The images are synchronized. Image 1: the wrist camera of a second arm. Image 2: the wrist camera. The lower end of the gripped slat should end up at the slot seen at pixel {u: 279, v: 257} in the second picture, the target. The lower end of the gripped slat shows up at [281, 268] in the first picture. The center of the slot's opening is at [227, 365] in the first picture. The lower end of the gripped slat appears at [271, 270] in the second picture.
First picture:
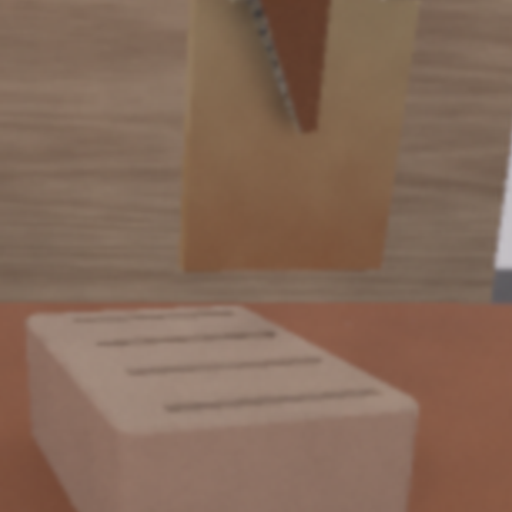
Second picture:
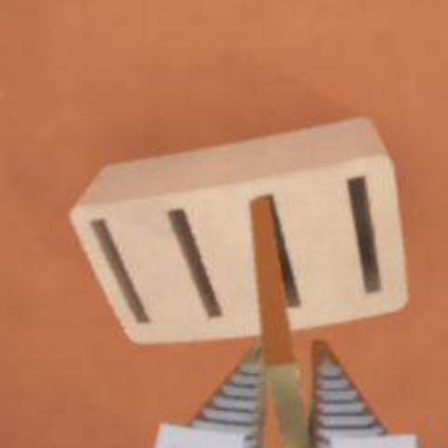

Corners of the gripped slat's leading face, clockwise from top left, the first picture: [178, 266], [372, 264], [381, 270], [183, 272]
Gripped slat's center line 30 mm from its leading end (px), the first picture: [293, 147]
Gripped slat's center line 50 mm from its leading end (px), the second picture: [289, 394]
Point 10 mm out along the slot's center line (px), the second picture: [279, 273]
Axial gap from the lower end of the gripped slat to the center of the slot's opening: 25.2 mm
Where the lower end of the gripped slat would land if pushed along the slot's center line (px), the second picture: [272, 227]
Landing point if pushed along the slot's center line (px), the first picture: [277, 362]

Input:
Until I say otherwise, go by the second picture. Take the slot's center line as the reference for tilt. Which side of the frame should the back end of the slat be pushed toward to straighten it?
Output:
Left

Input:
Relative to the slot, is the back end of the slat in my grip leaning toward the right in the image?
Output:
Yes

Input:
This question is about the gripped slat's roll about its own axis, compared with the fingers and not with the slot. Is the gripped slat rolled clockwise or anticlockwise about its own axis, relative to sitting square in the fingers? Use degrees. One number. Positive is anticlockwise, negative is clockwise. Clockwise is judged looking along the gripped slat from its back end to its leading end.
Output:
10

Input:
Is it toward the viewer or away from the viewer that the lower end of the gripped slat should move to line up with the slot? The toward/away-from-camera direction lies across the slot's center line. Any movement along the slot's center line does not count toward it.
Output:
Away

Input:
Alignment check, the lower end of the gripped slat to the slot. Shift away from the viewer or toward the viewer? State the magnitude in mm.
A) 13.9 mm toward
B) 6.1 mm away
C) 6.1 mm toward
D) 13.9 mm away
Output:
D

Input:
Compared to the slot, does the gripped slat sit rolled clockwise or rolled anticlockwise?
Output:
Clockwise

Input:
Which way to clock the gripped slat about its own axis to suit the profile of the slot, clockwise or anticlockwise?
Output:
Anticlockwise

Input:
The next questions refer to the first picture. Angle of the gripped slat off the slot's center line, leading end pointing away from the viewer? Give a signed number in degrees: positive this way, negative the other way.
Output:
6

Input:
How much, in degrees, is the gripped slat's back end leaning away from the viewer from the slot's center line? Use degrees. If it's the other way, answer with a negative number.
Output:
-6
